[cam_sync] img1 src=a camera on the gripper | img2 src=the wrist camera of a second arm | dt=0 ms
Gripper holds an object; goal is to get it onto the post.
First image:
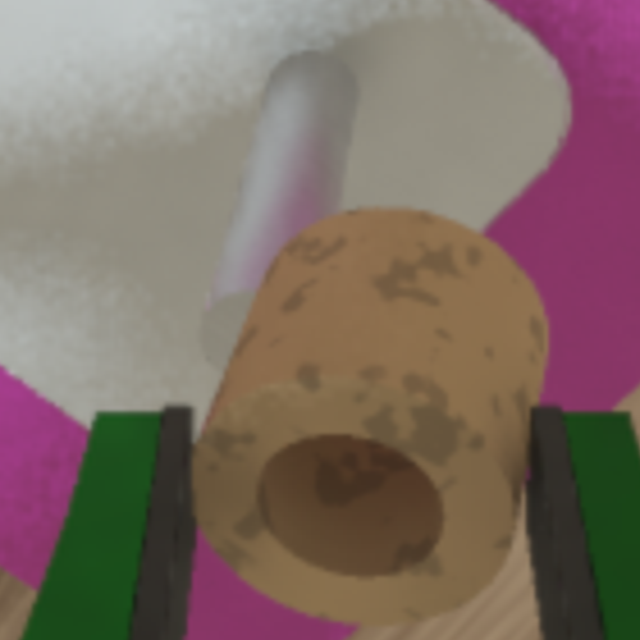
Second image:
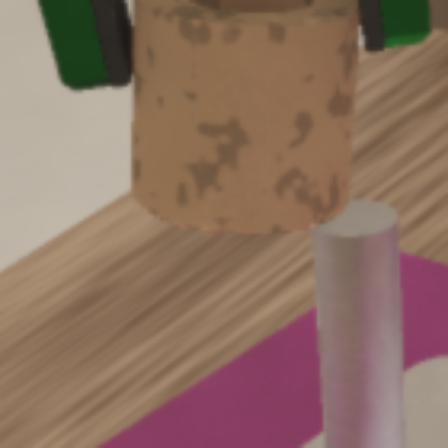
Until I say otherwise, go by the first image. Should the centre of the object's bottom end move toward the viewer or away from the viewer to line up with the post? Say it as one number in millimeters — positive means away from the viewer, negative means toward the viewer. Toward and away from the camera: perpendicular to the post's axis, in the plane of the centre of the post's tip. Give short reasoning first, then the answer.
The first image: leading end at (401, 328), post at (257, 339)
The second image: leading end at (240, 195), post at (354, 217)
Let g be the gap along the axis, d the offset away from the first image's camera, and s the offset to the right in the first image
s ≈ 11.1 mm
In the first image it looks -3.2 mm out along the axis: 0.56 g + 0.83 d - 0.05 s = -3.2
In the second image it looks 2.9 mm out along the axis: 0.91 g + 0.41 d + 0.05 s = 2.9
Solving: g = 5.8 mm, d = -7.1 mm
Answer: +7.1
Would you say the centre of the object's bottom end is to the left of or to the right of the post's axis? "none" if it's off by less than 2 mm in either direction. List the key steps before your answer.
Leading end at (401, 328), post at (257, 339)
Gap along the axis ≈ 5.8 mm
Pushed straight on, it lands at (405, 289)
Its miss has a component of 138.2 px to the right
Scale that way ≈ 12.45 px/mm
Offset = 138.2 / 12.45 = 11.1 mm
Answer: Right
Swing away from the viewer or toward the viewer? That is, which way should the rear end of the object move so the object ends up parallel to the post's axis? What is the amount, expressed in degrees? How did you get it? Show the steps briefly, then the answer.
Leading end at (401, 328)
20 mm back along its center line: (352, 498)
If it were straight, that would be at (385, 486)
The difference has a component of 18.3 px away from the viewer
At about 11.43 px/mm, that's 18.3 / 11.43 = 1.6 mm
Its rear end leans asin(1.6 / 20) = 5° that way, so its leading end points toward the viewer
Answer: Toward, 5 degrees
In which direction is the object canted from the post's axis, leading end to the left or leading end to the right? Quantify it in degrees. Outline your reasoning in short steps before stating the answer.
Leading end at (401, 328)
20 mm back along its center line: (352, 498)
If it were straight, that would be at (385, 486)
The difference has a component of 29.5 px to the left
At about 14.62 px/mm, that's 29.5 / 14.62 = 2.0 mm
Its rear end leans asin(2.0 / 20) = 6° that way, so its leading end points to the right
Answer: Right, 6 degrees
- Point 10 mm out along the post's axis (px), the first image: (241, 410)
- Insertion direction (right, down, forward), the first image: [0.08, -0.37, 0.93]
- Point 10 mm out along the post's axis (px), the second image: (350, 132)
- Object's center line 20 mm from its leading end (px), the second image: (247, 7)
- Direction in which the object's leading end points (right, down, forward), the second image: [-0.07, 0.90, 0.42]
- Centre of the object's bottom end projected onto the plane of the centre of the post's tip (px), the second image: (245, 245)
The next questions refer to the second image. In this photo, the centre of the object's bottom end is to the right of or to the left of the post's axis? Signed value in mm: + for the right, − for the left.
-12.0
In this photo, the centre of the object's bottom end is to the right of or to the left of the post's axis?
Left
